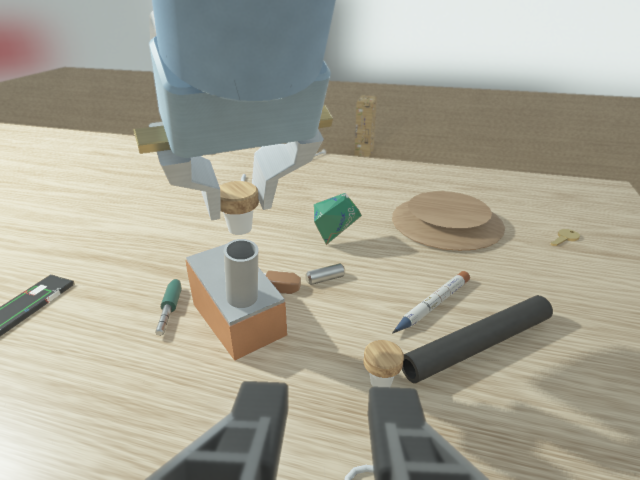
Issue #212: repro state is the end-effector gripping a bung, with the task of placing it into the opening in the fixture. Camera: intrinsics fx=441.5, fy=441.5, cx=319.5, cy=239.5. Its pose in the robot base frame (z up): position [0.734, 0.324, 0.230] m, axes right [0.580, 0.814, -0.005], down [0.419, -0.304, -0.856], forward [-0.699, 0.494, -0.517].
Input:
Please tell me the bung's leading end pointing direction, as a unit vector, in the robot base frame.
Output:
[-0.04, 0.01, -1.00]

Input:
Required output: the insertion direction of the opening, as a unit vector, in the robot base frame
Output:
[-0.18, 0.00, -0.98]

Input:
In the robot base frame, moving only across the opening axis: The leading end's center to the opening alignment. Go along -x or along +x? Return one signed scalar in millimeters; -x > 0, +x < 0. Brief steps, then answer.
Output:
Move right ≈ 0.3 mm, along [0.44, 0.89, -0.08]
Move to the far side ≈ 2.9 mm, along [-0.88, 0.45, 0.16]
x: 0.3 × 0.44 + 2.9 × -0.88 = -2.4 mm
So: 2.4

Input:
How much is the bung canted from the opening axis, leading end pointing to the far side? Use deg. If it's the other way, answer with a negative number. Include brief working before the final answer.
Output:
Leading end at (240, 228)
20 mm back along its center line: (237, 199)
If it were straight, that would be at (239, 201)
The difference has a component of 2.5 px to the far side
At about 1.01 px/mm, that's 2.5 / 1.01 = 2.5 mm
Its rear end leans asin(2.5 / 20) = 7° that way, so its leading end points to the near side
So: -7

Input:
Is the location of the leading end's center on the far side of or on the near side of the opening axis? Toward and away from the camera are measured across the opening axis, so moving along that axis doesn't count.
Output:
near side

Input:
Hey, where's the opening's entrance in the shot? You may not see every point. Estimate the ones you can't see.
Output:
(241, 249)

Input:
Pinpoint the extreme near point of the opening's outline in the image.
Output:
(241, 259)

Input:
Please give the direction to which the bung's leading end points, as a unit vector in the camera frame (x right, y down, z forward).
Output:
[-0.01, 0.84, 0.55]

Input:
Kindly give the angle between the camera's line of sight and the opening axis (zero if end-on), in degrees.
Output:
49 degrees

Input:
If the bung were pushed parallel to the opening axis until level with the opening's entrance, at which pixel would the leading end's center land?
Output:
(240, 252)
